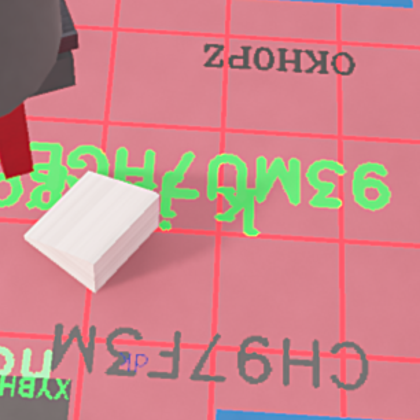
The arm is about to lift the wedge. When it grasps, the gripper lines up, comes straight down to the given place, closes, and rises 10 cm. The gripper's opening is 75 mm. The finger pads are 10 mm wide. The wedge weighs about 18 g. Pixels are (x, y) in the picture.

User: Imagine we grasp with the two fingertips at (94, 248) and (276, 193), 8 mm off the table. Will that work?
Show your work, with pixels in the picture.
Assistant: Way in: a finger hits the wedge at (96, 242).
Answer: No.
